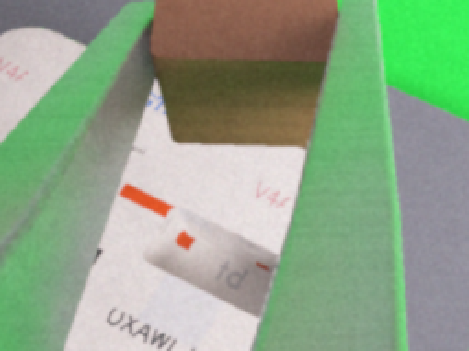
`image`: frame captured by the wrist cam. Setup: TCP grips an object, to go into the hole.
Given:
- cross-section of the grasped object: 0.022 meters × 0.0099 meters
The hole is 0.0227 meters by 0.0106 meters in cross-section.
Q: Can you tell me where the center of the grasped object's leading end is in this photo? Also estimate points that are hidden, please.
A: x=255, y=114

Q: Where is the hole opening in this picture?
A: x=218, y=261

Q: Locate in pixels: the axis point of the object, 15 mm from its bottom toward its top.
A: x=249, y=57

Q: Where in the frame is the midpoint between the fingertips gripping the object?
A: x=254, y=17

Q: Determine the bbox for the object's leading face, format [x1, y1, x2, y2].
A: [169, 80, 338, 148]

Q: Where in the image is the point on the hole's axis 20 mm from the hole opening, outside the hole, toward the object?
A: x=198, y=209

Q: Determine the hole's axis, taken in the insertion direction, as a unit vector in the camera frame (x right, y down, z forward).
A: [-0.01, 0.48, 0.88]

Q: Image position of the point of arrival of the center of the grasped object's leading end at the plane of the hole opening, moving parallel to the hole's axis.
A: x=281, y=217

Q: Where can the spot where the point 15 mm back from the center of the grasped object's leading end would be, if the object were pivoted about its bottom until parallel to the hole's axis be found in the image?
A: x=241, y=58

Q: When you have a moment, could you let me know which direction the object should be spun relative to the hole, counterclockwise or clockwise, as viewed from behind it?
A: Clockwise

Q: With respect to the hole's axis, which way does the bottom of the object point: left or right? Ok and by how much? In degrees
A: 3.5° left

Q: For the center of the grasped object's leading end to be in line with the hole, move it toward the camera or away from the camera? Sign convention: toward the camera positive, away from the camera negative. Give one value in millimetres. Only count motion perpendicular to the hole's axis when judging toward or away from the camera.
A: 4

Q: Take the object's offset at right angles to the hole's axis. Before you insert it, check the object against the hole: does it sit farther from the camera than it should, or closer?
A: Farther
